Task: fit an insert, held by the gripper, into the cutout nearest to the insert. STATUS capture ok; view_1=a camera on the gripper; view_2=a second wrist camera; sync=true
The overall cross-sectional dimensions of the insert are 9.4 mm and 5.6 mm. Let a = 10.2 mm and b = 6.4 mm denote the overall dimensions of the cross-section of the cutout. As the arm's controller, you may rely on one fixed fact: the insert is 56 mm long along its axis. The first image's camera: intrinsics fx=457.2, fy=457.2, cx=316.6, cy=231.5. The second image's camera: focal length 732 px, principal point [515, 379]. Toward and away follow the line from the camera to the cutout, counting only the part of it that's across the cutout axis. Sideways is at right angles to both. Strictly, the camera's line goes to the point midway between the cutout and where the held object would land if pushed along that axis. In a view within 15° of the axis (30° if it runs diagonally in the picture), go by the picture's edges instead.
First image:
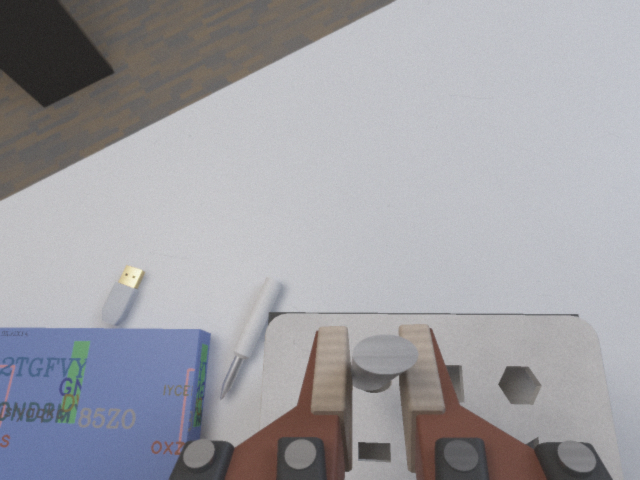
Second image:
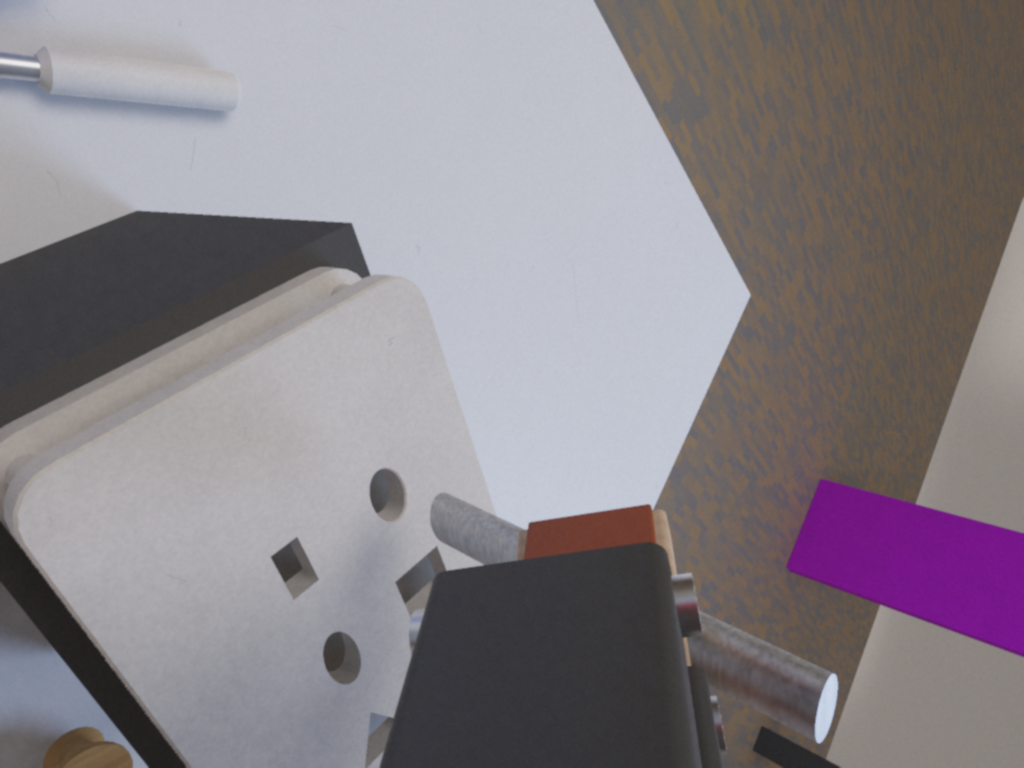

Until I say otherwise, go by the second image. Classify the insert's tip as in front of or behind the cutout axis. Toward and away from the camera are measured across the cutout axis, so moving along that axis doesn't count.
In front
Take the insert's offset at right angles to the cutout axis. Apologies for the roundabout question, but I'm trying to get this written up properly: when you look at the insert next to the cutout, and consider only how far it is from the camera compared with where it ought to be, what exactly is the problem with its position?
It's too close to the camera
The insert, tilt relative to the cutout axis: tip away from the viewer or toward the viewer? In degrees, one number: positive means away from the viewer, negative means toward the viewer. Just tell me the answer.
-4
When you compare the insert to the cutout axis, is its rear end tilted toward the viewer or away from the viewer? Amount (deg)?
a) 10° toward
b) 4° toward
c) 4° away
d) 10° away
c
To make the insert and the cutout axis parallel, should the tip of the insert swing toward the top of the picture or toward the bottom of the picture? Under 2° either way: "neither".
neither
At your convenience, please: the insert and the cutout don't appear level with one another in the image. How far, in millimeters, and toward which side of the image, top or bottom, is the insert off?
Toward the top, 0.6 mm
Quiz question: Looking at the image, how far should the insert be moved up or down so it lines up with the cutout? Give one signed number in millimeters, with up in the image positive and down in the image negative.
-0.6 mm
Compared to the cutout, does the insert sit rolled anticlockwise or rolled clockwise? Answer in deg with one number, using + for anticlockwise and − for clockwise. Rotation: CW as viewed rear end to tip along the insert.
2
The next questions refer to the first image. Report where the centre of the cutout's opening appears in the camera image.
[373, 381]
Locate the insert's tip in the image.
[367, 379]
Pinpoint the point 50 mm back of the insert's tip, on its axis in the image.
[382, 358]
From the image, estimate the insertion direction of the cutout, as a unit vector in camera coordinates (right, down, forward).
[0.12, 0.35, 0.93]
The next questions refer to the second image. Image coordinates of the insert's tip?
[445, 518]
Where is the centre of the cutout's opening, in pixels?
[388, 495]
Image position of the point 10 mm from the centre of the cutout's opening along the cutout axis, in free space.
[427, 514]
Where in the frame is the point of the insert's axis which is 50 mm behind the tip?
[765, 678]
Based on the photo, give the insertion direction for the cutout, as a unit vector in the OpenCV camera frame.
[-0.72, -0.18, 0.68]
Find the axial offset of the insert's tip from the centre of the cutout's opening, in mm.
15.1 mm
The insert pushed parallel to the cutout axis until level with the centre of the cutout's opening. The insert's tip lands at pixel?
[385, 490]
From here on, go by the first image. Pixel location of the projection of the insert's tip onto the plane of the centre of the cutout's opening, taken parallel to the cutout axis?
[368, 381]
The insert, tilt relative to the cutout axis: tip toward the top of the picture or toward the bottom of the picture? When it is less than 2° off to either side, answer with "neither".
neither
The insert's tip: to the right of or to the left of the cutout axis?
Left
